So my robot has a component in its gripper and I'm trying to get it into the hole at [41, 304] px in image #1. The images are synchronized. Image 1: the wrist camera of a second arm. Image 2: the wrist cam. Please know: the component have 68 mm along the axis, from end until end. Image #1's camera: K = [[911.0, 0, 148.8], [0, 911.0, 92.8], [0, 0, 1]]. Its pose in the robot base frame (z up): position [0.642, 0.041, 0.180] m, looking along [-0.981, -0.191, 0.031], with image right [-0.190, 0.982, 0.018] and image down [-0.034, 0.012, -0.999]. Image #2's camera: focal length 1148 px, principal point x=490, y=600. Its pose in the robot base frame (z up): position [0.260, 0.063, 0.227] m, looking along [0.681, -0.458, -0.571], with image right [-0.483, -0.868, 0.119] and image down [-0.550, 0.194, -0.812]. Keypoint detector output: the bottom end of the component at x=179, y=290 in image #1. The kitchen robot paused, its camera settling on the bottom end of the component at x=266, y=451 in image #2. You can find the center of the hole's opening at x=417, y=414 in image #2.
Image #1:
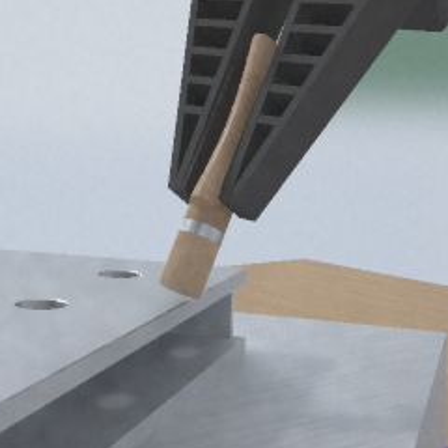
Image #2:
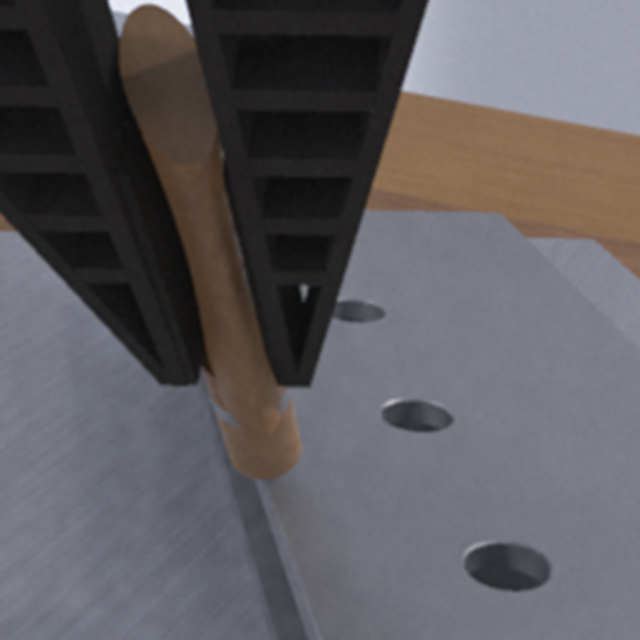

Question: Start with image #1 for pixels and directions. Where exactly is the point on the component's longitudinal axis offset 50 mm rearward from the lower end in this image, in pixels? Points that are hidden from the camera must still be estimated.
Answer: x=247, y=115

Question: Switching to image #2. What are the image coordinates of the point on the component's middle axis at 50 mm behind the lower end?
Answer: x=201, y=210

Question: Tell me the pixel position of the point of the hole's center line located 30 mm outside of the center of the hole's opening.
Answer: x=432, y=251

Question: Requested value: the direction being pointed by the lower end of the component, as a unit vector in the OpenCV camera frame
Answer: [-0.02, 0.47, 0.88]

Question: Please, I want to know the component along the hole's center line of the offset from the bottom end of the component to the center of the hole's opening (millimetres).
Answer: 3 mm

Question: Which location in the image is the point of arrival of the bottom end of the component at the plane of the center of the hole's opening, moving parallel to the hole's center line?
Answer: x=266, y=468

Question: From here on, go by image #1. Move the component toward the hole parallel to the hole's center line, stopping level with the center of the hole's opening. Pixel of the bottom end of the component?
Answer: x=179, y=302

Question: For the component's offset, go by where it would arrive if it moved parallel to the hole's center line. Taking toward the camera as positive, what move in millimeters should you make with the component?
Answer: 3 mm

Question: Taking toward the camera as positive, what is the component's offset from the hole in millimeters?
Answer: -3 mm

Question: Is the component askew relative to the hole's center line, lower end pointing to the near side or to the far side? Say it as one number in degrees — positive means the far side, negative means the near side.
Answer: -17.0

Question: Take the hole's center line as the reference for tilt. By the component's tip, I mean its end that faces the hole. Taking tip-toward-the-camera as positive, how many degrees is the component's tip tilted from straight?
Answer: 17.0 degrees

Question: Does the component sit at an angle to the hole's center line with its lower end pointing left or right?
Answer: left

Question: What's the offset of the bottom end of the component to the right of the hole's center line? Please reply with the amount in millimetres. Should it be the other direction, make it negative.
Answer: 34

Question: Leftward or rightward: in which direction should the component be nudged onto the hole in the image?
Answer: Leftward
